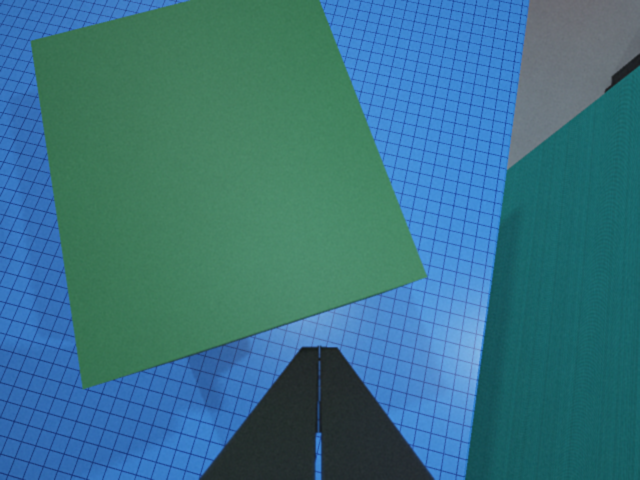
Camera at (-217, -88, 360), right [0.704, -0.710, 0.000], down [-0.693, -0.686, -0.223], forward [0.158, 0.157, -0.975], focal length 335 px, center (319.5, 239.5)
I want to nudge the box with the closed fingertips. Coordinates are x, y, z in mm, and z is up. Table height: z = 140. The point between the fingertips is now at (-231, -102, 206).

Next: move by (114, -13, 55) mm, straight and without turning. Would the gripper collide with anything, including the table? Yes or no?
Yes

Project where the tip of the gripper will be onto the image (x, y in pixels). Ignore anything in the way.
(596, 154)
